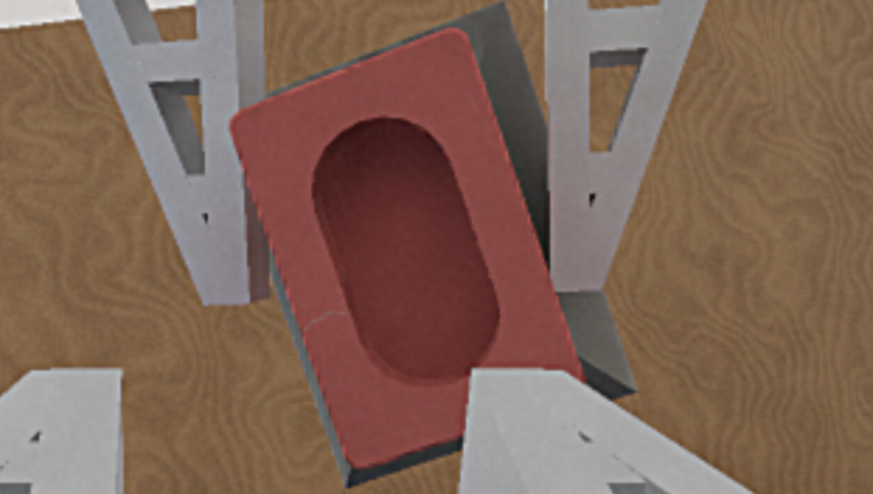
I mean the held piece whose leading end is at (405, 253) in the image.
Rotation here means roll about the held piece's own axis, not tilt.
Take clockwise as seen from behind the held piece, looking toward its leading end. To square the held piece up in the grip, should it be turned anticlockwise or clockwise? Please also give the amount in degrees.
Anticlockwise, 17.6°
